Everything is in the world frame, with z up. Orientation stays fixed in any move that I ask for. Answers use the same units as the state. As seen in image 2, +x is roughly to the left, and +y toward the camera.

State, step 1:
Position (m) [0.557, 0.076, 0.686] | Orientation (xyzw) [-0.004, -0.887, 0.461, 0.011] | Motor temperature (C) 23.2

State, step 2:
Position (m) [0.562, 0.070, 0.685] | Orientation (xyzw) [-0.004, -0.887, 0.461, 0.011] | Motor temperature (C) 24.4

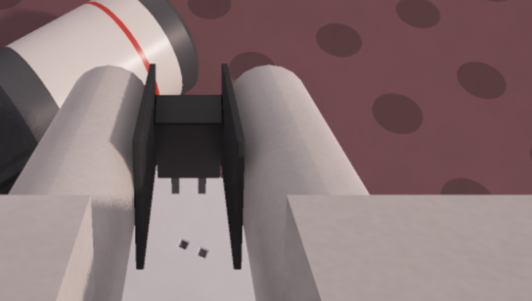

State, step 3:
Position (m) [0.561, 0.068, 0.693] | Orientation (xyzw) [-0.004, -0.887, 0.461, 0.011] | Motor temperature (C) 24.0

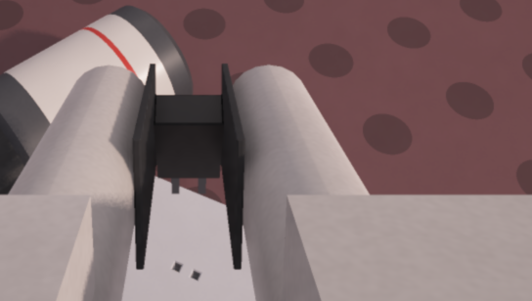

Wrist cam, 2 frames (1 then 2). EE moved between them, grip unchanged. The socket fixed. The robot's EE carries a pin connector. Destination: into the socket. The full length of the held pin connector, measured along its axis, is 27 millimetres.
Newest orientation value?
[-0.004, -0.887, 0.461, 0.011]
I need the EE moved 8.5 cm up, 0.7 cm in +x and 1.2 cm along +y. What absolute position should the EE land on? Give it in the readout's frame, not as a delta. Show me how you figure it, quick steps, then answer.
Now at [0.561, 0.068, 0.693]
Move by [0.007, 0.012, 0.085]
x: 0.561 + 0.007 = 0.568
y: 0.068 + 0.012 = 0.080
z: 0.693 + 0.085 = 0.778
Final answer: [0.568, 0.080, 0.778]
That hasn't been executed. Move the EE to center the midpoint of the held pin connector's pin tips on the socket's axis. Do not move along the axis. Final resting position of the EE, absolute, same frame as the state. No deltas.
[0.561, 0.068, 0.693]
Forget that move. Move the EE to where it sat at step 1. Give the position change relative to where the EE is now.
[-0.004, 0.008, -0.007]
